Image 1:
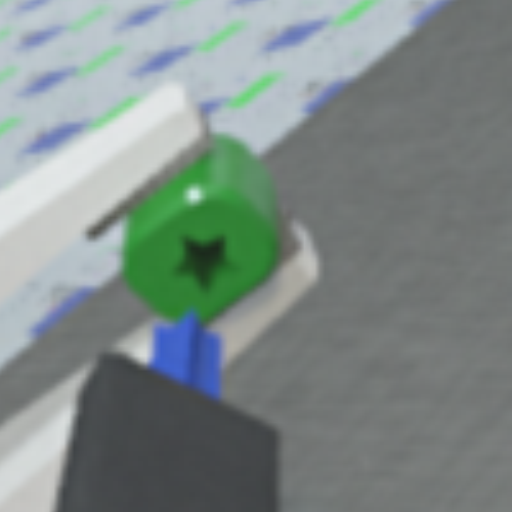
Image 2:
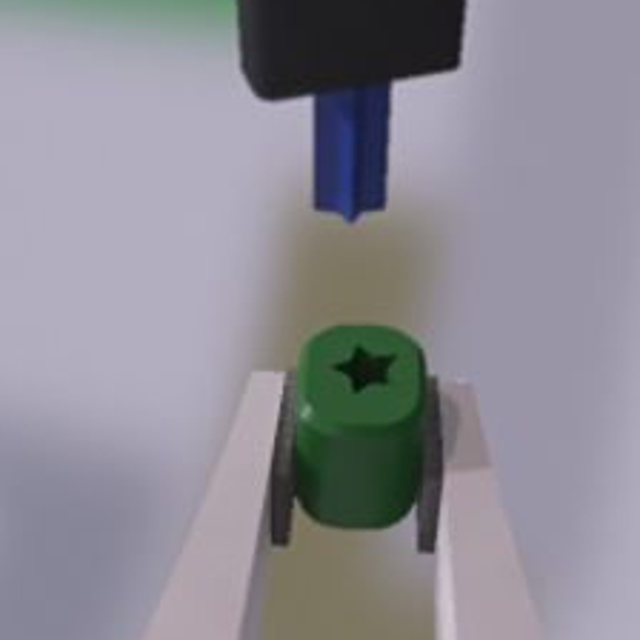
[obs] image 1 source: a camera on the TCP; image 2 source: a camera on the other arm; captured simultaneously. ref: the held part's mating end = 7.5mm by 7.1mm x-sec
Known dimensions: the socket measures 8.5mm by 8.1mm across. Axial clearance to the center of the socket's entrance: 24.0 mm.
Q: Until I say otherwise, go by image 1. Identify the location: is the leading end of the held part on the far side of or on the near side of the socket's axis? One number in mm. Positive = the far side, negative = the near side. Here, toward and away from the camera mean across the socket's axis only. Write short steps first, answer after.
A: Image 1: tip at (187, 339), socket at (205, 262)
Image 2: tip at (349, 203), socket at (367, 368)
Let g be the gap along the axis, d the offset away from image 1's camera, and s the offset to the right in image 1
s ≈ -1.8 mm
In image 1 it looks 8.3 mm out along the axis: 0.43 g + 0.9 d + 0.01 s = 8.3
In image 2 it looks 16.9 mm out along the axis: 0.7 g - 0.46 d + 0.54 s = 16.9
Solving: g = 24.1 mm, d = -2.2 mm
Answer: -2.2
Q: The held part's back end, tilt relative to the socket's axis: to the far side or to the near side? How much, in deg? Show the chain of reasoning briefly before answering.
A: If it were straight, the held part would be seen about 28° from end-on
It's seen about 29° from end-on
Its back end leans 29 - 28 = 1° to the far side, so its tip points to the near side
Answer: 1° to the far side
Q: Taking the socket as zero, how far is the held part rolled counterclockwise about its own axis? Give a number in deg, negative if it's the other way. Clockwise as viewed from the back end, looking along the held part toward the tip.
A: 23
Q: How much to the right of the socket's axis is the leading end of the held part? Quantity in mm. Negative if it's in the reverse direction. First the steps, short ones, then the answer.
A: Tip at (187, 339), socket at (205, 262)
Gap along the axis ≈ 24.0 mm
Pushed straight in, it lands at (191, 244)
Its miss has a component of 14.8 px left
Scale that way ≈ 8.38 px/mm
Offset = 14.8 / 8.38 = 1.8 mm
Answer: -1.8
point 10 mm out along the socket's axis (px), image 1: (204, 299)
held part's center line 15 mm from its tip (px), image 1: (179, 410)
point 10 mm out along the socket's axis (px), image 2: (370, 306)
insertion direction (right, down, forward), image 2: [-0.05, 0.79, 0.61]
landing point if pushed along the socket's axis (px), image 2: (343, 367)
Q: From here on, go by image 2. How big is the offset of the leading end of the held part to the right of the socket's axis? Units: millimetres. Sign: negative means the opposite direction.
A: -2.8
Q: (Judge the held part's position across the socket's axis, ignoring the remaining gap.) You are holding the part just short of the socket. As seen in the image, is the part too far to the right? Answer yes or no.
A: No
